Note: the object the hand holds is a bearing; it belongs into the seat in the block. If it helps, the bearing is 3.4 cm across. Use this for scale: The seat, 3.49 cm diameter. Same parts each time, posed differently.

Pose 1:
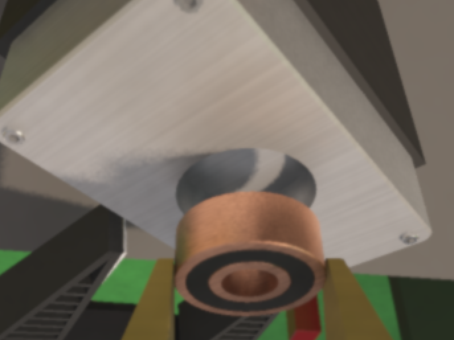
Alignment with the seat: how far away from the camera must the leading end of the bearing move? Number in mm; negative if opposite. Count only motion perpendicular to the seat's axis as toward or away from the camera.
0.0
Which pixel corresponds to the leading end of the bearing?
x=247, y=236
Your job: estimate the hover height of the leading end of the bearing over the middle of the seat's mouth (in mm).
11.9 mm

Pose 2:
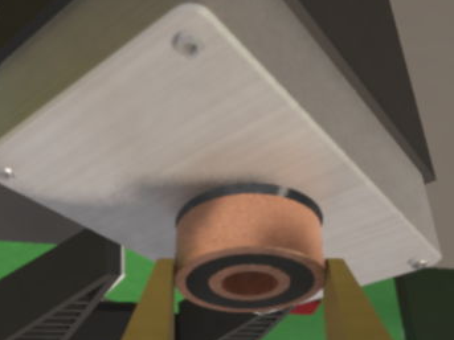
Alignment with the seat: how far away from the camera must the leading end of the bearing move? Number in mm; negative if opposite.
-0.2
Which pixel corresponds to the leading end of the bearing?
x=247, y=234
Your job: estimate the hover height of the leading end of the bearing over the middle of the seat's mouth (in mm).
2.3 mm

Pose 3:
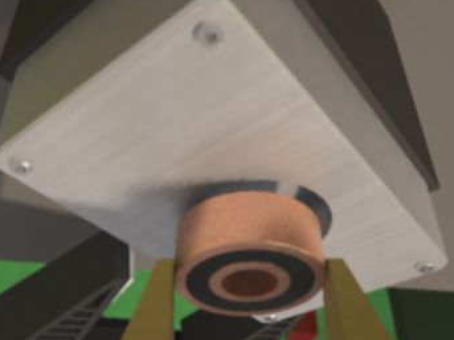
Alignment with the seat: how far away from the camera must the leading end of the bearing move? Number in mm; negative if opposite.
0.9
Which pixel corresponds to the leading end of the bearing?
x=247, y=236
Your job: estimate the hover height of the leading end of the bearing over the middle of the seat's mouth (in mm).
3.2 mm

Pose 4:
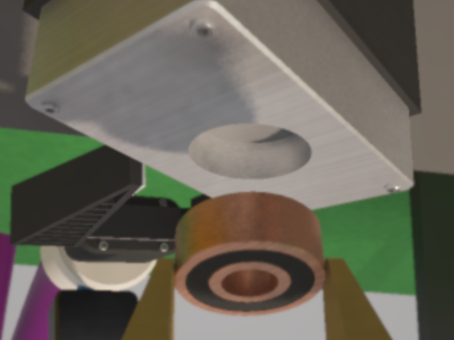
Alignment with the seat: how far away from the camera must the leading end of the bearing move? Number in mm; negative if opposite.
17.9
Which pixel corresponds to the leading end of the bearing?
x=247, y=236
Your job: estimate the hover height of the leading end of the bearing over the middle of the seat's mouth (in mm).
30.2 mm

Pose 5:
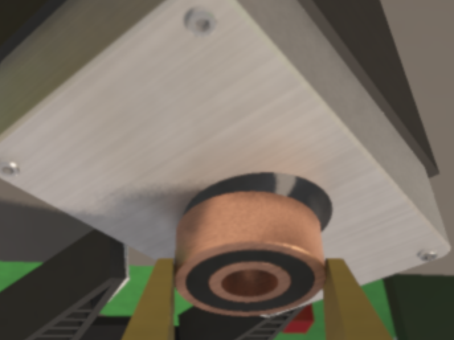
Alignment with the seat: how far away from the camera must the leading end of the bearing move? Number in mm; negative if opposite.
-3.1
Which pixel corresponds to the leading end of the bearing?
x=247, y=236
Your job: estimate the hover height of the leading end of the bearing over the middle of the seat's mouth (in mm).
2.2 mm

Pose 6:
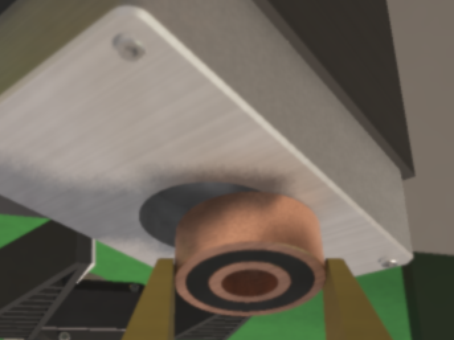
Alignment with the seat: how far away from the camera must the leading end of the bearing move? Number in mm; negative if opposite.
-2.6
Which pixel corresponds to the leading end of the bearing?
x=247, y=236
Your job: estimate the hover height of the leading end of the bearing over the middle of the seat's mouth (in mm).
2.2 mm

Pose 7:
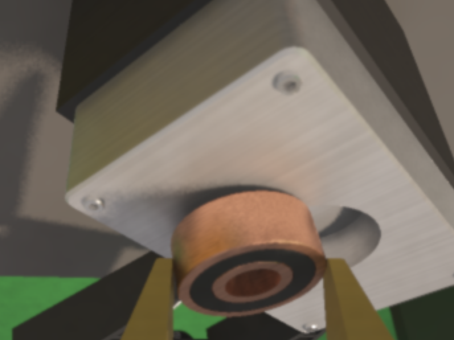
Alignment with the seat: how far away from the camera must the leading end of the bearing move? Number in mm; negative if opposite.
12.3
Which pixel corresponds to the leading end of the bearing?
x=241, y=236
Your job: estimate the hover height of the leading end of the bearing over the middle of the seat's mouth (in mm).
2.1 mm

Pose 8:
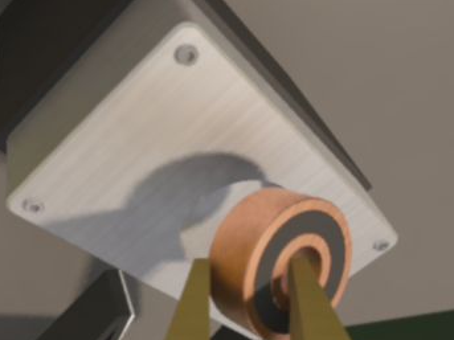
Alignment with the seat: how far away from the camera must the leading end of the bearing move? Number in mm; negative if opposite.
9.6
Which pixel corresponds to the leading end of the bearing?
x=263, y=257
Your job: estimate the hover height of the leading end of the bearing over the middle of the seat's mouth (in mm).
20.0 mm
